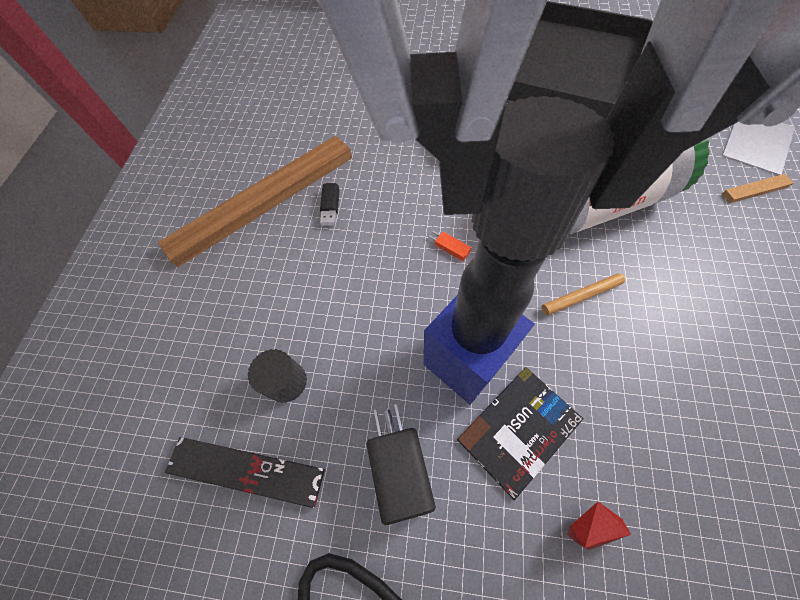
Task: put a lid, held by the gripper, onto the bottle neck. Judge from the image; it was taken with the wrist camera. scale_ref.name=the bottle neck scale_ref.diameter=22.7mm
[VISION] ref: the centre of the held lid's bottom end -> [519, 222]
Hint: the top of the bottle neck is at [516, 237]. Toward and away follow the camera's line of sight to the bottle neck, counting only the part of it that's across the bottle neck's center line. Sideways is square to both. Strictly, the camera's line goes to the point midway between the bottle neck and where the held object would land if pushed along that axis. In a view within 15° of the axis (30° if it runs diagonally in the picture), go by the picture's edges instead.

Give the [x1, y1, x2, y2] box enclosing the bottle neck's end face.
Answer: [482, 210, 550, 266]
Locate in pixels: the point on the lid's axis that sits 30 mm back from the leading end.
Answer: [549, 134]
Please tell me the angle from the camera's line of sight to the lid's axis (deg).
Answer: 43°
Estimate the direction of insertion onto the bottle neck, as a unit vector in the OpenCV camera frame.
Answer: [0.04, 0.42, 0.91]
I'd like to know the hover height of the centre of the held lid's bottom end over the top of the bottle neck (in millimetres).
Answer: 8.4 mm
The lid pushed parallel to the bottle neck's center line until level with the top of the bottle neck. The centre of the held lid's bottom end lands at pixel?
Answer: [513, 238]
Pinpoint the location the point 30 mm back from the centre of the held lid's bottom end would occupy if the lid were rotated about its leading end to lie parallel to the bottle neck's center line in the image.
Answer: [551, 141]
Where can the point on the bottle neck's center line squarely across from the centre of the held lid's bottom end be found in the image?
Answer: [522, 221]
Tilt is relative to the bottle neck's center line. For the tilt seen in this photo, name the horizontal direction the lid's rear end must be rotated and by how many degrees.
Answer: Right, 2°
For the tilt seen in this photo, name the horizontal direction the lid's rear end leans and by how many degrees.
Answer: Left, 2°
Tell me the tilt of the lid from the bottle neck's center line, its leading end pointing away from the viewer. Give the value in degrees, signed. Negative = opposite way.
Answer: -4
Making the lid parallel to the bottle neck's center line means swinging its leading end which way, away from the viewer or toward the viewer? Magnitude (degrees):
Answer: Away, 4°
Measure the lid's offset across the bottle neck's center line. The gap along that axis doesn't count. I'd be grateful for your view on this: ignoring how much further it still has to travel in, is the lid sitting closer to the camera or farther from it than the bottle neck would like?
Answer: closer
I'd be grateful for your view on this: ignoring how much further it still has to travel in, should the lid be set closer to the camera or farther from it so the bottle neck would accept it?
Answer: farther
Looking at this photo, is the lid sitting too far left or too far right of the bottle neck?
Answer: It's sitting too far left.
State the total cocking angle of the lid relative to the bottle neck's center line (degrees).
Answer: 5°
